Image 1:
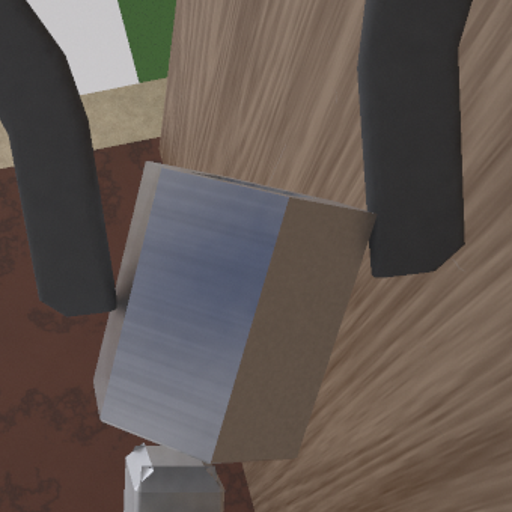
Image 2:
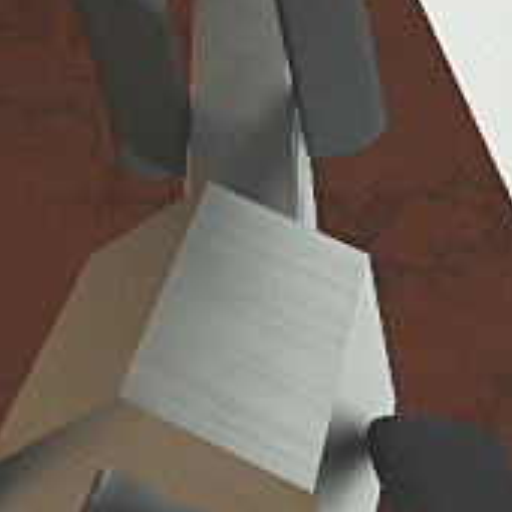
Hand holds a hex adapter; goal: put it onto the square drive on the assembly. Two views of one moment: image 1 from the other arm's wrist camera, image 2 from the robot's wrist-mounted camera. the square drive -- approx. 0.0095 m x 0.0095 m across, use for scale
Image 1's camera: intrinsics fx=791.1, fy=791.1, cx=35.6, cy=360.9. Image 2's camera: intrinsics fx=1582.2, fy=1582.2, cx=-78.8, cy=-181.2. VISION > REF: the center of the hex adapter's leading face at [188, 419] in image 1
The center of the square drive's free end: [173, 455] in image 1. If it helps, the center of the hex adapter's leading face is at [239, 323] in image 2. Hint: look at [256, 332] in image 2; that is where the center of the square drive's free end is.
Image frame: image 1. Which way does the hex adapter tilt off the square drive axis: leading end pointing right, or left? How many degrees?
12° left
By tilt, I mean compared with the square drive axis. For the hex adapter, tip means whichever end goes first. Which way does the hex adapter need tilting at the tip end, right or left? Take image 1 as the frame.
Right
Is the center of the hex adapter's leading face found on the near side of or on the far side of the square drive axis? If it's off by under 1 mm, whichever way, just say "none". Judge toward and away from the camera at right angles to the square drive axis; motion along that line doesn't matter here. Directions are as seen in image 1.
Near side
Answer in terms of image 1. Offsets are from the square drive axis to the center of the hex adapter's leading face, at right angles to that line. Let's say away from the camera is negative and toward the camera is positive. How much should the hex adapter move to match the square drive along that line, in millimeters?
-4 mm
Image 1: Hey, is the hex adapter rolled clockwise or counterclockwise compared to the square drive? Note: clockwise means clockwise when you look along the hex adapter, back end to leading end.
Clockwise
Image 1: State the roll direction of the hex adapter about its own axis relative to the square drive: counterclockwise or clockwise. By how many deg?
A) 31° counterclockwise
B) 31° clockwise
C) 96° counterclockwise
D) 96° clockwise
B
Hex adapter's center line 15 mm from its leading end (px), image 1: [228, 276]
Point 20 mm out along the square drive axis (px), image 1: [183, 274]
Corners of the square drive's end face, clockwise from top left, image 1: [134, 442], [202, 442], [217, 470], [142, 470]
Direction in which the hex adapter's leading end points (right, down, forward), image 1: [-0.20, 0.94, 0.29]
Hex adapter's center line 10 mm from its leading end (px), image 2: [209, 414]
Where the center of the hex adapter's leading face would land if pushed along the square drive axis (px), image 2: [239, 276]
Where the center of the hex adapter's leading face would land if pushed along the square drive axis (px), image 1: [184, 474]
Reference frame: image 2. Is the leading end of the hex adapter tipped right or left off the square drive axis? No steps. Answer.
Right
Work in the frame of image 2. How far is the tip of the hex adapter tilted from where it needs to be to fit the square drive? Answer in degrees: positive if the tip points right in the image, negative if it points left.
+12°
